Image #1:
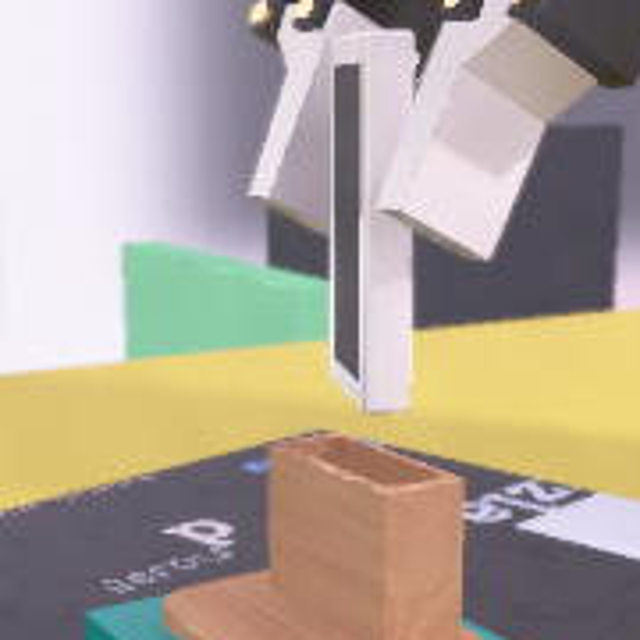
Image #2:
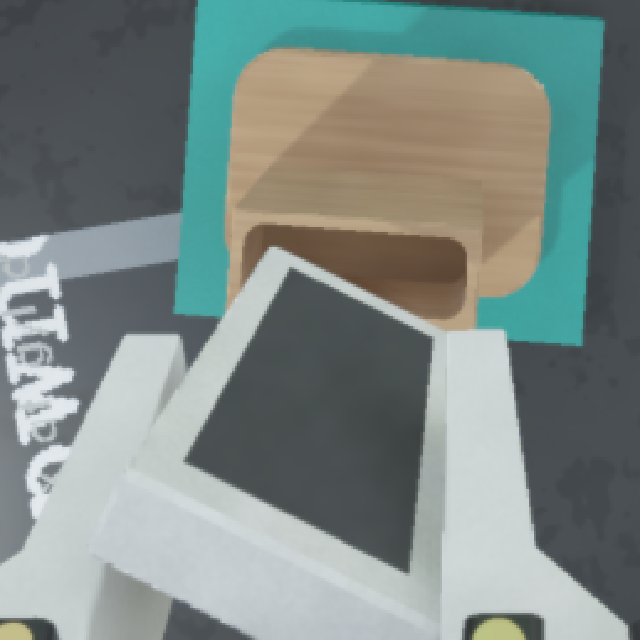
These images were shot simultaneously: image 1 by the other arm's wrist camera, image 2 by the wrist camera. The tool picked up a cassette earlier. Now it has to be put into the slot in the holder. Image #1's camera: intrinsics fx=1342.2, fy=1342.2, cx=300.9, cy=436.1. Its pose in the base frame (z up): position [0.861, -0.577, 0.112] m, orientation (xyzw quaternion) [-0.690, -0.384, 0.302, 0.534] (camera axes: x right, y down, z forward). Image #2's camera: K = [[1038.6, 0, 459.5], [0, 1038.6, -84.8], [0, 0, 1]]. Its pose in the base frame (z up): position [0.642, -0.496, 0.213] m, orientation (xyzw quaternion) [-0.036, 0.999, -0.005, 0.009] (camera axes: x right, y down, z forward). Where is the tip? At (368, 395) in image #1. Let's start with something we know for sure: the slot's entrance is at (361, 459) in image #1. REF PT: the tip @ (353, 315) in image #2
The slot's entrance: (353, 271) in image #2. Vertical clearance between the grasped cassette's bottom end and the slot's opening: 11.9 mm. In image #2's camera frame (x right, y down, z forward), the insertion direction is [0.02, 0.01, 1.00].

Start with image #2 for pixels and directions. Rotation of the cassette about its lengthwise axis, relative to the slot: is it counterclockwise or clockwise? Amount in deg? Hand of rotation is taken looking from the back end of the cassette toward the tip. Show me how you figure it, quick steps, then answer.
Across its tip, its midline runs from (262, 270) to (444, 360)
Matched to the slot, that would run from (252, 307) to (454, 323)
So it's rolled about 22° clockwise
So: clockwise, 22°
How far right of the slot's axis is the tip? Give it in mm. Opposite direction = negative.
2.1
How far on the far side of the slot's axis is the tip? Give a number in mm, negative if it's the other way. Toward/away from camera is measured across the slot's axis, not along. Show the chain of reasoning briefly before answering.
Image #2: tip at (353, 315), slot at (353, 271)
Image #1: tip at (368, 395), slot at (361, 459)
Let g be the gap along the axis, d the offset away from image #2's camera, and s the offset to the right in image #2
s ≈ 2.1 mm
In image #2 it looks 5.9 mm out along the axis: 0.33 g + 0.94 d - 0.02 s = 5.9
In image #1 it looks 12.2 mm out along the axis: 0.96 g + 0.09 d + 0.25 s = 12.2
Solving: g = 12.0 mm, d = 2.1 mm
So: 2.1
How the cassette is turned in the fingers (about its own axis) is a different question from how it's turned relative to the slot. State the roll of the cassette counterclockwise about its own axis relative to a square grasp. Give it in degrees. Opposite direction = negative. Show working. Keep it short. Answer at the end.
Across its tip, its midline runs from (262, 270) to (444, 360)
Square in the fingers, that would run from (252, 316) to (455, 314)
So it's rolled about 27° clockwise
So: -27
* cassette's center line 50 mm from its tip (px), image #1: (369, 123)
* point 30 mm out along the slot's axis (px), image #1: (362, 302)
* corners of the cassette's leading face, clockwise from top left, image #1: (334, 379), (369, 378), (406, 412), (367, 414)
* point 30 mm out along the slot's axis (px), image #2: (327, 346)
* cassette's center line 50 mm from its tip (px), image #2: (295, 498)
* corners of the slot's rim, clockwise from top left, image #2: (244, 221), (469, 239), (463, 321), (238, 303)
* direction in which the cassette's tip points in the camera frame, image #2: [0.02, 0.01, 1.00]
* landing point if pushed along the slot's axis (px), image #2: (362, 287)
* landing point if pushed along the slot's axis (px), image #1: (367, 456)
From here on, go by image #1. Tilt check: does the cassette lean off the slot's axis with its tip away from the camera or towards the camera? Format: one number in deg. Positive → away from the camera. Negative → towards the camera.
0
